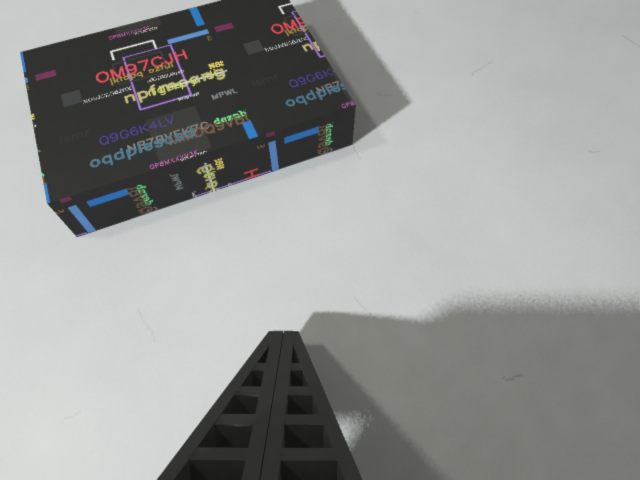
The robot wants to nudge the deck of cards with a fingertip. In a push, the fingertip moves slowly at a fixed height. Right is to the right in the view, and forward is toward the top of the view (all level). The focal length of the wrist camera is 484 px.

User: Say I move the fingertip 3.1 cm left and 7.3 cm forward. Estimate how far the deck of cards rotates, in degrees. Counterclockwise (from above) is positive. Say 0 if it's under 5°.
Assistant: 0

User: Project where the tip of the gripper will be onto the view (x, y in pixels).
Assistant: (202, 140)

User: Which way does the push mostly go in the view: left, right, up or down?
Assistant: up
